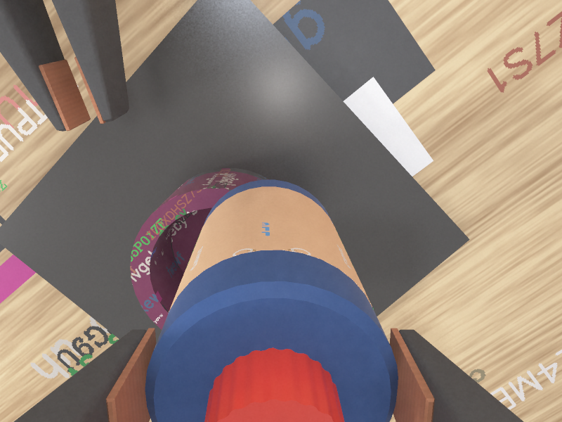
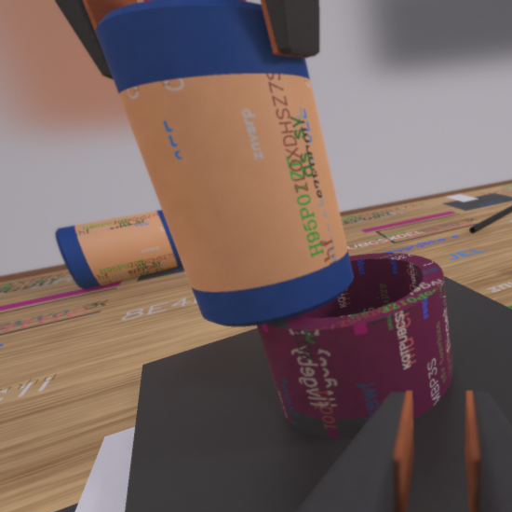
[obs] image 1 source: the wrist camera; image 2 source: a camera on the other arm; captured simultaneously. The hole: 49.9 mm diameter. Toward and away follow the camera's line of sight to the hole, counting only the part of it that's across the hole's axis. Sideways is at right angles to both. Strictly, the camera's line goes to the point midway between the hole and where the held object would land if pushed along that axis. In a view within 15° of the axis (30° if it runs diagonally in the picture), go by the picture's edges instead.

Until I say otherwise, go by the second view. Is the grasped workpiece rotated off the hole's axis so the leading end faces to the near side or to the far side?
Near side

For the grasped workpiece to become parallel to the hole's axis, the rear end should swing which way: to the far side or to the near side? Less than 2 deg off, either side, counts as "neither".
Near side

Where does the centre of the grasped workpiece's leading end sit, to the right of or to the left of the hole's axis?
Left

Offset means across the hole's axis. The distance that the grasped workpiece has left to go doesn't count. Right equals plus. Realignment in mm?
22 mm

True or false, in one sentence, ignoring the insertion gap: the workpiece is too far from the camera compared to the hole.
False, it is not too far from the camera.

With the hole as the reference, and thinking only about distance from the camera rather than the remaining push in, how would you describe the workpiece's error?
Closer to the camera than the target

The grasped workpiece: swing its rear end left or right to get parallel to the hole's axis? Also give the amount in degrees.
Right, 1 deg

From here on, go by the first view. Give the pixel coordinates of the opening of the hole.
(218, 274)

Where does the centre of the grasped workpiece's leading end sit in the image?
(268, 242)

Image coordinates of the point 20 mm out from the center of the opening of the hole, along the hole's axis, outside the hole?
(209, 301)

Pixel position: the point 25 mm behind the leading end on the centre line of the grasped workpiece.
(269, 274)

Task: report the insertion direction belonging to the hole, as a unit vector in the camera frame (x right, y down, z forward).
[0.00, -0.28, 0.96]

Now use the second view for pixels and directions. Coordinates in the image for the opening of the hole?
(351, 283)

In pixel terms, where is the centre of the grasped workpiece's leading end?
(283, 296)

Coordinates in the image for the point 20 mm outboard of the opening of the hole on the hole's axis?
(340, 226)

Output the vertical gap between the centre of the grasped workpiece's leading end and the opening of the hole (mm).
1 mm

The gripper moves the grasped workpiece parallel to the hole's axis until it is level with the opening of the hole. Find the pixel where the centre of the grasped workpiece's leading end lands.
(284, 299)

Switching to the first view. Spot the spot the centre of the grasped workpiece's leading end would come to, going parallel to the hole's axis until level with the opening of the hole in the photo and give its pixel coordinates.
(268, 241)
